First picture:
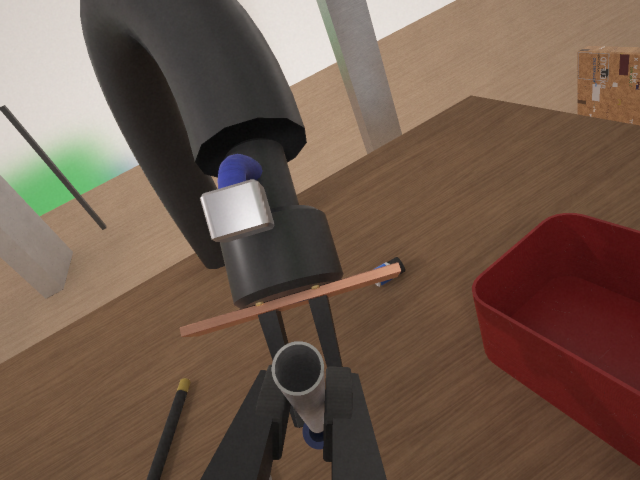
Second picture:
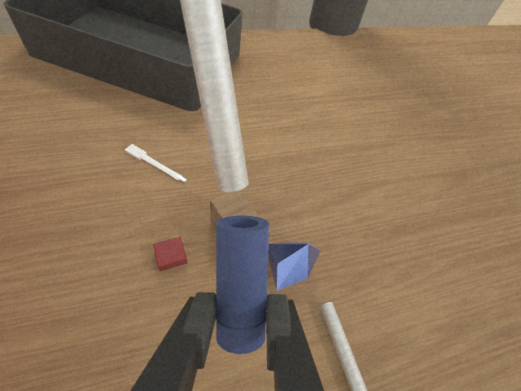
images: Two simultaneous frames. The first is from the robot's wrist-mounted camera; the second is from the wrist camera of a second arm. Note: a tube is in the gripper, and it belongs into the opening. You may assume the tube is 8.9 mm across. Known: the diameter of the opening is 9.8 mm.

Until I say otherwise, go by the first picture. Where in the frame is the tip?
(317, 422)

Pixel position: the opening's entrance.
(318, 431)

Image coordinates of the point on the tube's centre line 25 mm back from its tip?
(315, 418)

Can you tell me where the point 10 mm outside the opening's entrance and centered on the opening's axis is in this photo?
(316, 436)

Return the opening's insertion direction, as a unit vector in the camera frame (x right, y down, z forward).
[0.09, 0.23, 0.97]

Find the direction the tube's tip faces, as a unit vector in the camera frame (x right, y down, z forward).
[0.01, 0.48, 0.88]

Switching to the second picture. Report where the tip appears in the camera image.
(233, 185)

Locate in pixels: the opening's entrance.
(242, 222)

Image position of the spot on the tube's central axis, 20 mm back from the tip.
(220, 114)

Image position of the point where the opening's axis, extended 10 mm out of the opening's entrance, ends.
(243, 191)

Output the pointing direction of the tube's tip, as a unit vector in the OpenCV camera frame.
[0.12, 0.90, 0.43]

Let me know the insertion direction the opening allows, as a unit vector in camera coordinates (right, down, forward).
[-0.03, 0.98, 0.21]

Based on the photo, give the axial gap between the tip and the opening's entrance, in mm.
13.1

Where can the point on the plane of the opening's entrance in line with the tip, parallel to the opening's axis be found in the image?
(232, 229)

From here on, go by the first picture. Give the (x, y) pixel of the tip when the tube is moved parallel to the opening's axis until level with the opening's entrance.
(320, 416)

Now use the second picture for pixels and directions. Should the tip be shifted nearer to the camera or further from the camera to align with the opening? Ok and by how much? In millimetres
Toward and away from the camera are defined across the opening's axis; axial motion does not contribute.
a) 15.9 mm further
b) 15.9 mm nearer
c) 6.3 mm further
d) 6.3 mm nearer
c

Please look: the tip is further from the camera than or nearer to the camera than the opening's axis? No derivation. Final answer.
Nearer

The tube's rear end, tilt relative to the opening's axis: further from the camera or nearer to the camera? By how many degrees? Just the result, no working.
13 degrees nearer

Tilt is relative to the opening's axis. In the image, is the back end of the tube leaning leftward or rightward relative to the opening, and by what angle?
Leftward, 9°

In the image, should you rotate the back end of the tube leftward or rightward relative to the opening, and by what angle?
Rightward, 9°

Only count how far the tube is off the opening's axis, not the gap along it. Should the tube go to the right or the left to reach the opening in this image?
The right

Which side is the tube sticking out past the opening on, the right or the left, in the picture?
left
